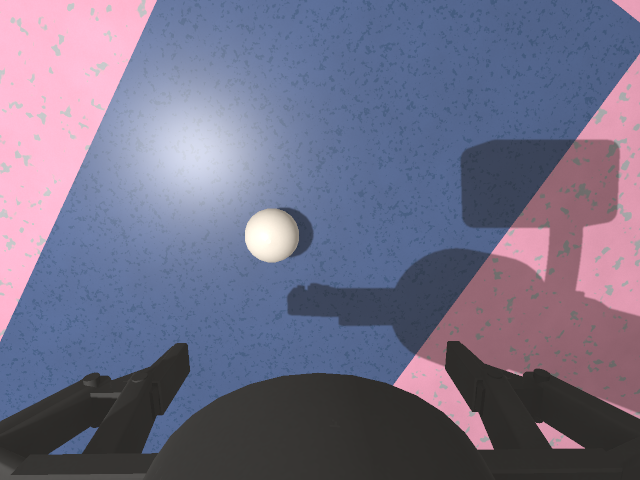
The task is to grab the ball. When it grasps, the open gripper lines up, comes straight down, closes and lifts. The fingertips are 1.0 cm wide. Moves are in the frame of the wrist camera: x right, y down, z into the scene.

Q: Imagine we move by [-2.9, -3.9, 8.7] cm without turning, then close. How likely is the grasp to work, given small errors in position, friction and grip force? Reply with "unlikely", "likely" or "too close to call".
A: likely
